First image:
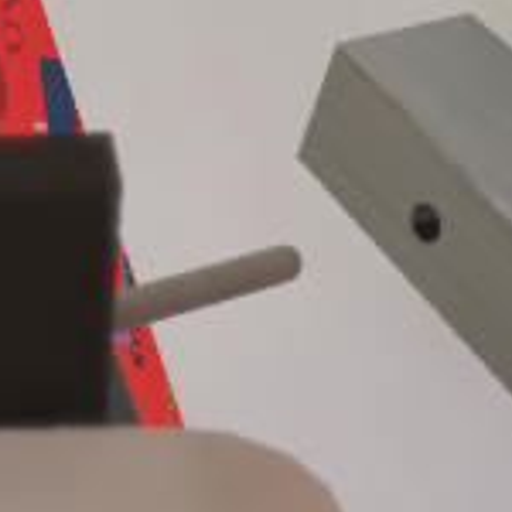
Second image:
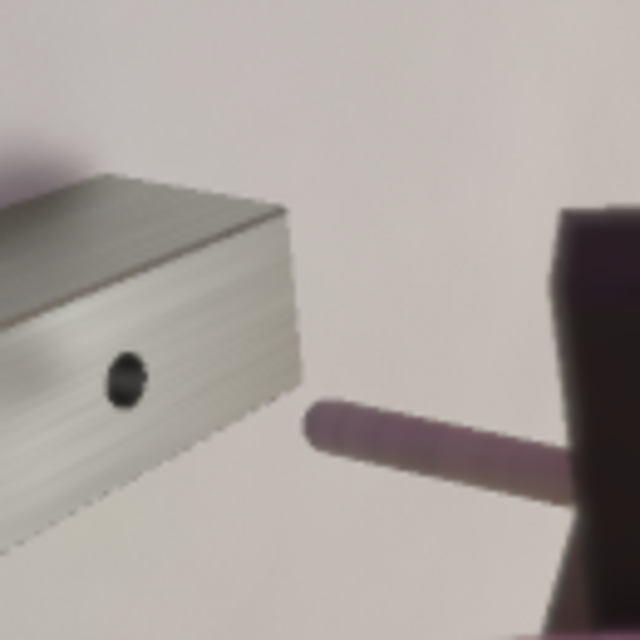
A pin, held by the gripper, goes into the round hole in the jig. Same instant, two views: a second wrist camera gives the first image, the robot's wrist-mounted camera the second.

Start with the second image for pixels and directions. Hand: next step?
It's lined up and straight, so slide it straight in.
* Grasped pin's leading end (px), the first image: [298, 259]
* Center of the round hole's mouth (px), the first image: [425, 223]
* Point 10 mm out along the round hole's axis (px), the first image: [358, 242]
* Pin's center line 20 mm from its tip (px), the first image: [150, 302]
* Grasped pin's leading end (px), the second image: [307, 421]
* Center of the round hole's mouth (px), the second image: [126, 381]
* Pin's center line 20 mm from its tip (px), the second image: [519, 467]
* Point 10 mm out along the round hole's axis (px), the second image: [221, 402]
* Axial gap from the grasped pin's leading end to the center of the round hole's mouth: 18.6 mm
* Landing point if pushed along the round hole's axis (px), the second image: [127, 380]
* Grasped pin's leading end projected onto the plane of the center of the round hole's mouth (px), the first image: [425, 223]
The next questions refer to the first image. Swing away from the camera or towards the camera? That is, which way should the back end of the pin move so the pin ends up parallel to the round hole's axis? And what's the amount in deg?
0°
